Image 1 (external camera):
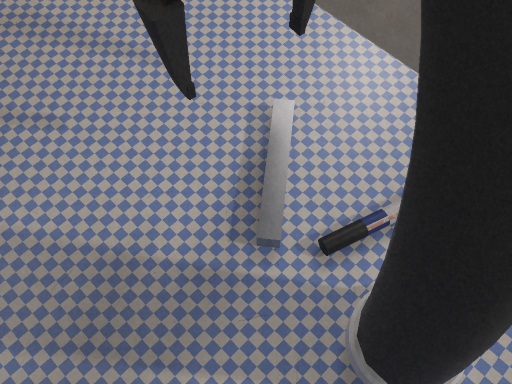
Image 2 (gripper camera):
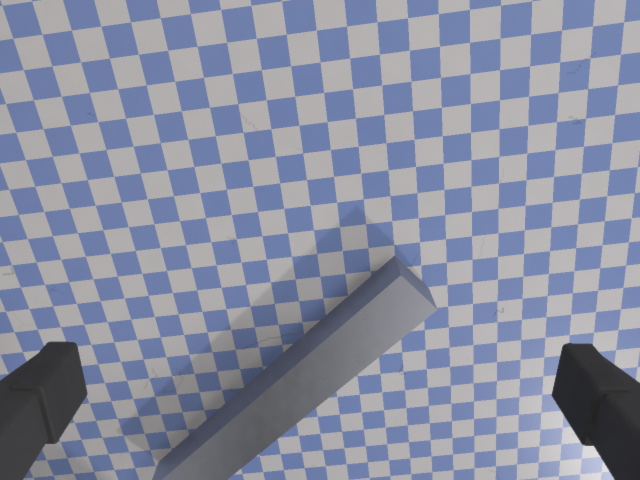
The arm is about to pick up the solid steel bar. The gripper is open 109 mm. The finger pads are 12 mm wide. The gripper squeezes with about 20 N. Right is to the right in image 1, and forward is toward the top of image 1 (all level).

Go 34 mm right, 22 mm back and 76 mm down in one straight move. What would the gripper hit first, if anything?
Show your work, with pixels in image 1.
Path of the gripper's tip: (244, 60) to (280, 132)
Height above the table: 82 mm to 6 mm
Nothing is in the way.
Answer: Nothing
